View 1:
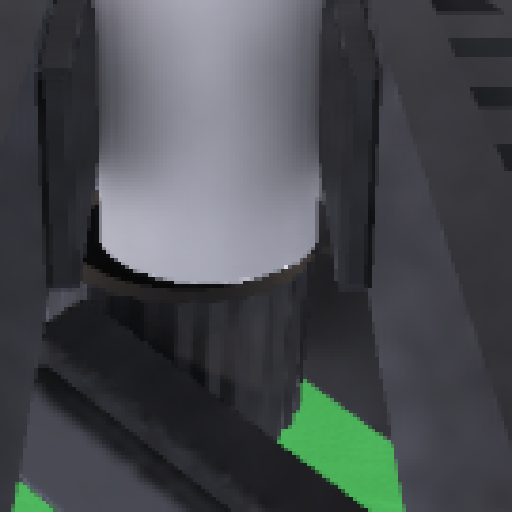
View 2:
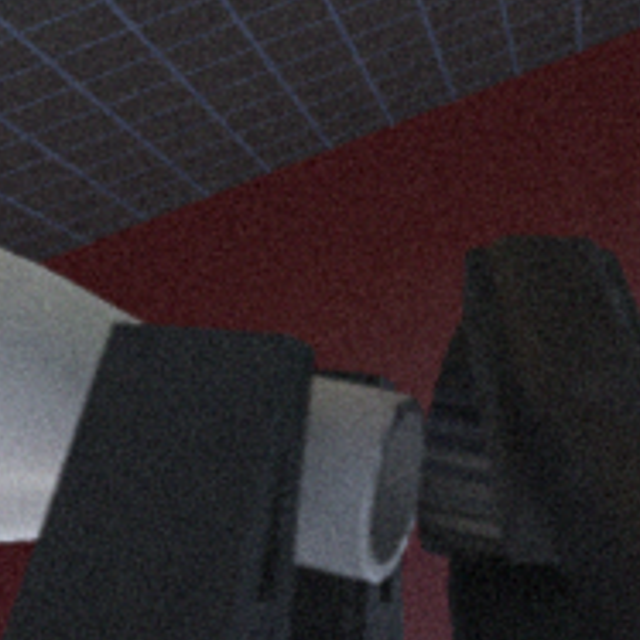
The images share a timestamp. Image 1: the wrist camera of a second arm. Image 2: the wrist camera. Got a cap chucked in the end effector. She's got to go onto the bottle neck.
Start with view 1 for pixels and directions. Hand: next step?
Swing the cap's tail end 3° to the right, pivoting on its leading end. Move the cap 2 mm to the right and 5 mm nearer to the camera. Then push it straight on.
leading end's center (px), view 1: (177, 237)
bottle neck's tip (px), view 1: (208, 236)
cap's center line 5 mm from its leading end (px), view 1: (173, 302)
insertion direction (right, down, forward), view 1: [0.00, -0.97, -0.26]
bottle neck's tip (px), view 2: (398, 488)
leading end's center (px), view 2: (452, 429)
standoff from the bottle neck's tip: 3 mm
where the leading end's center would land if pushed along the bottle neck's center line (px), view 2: (420, 423)
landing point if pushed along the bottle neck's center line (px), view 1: (176, 203)
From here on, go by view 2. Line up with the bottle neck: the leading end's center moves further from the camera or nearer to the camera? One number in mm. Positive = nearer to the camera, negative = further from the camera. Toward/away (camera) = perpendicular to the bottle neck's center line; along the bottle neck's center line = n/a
2
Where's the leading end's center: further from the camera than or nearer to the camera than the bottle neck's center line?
further
